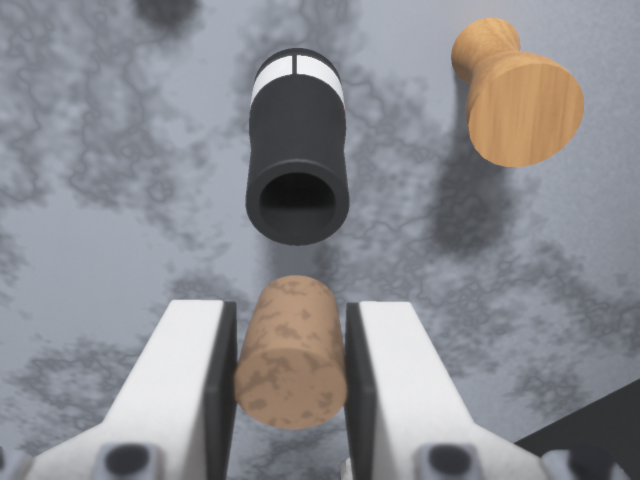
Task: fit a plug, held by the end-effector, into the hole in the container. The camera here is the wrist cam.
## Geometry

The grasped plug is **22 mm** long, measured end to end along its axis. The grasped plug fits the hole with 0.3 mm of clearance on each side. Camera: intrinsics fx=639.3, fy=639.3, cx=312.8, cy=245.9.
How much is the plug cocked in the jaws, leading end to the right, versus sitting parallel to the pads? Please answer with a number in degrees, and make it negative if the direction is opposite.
3
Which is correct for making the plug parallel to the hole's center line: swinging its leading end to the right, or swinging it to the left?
Left
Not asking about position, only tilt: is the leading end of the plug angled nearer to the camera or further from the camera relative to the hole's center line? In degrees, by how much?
Further, 4°
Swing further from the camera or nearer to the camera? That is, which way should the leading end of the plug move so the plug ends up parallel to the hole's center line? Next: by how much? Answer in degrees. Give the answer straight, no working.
Nearer, 4°
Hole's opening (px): (297, 205)
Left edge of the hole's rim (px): (258, 205)
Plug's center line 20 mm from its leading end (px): (290, 380)
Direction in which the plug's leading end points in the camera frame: [0.04, -0.55, 0.83]
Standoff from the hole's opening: 36 mm
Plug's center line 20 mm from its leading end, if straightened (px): (297, 387)
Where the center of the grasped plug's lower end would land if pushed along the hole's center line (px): (297, 205)
